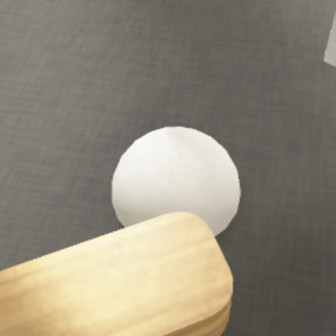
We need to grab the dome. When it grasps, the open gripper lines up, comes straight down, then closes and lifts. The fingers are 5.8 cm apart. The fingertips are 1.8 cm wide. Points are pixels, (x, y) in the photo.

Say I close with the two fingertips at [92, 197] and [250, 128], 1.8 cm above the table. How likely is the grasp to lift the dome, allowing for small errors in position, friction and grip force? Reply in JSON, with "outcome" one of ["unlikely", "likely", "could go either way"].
{"outcome": "unlikely"}
